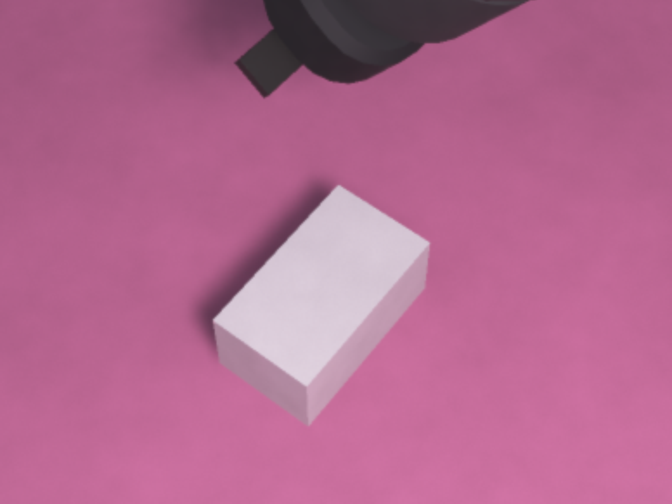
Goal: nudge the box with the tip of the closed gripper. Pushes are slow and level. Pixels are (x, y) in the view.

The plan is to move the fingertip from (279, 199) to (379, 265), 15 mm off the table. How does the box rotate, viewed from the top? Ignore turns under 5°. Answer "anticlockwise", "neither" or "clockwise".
clockwise
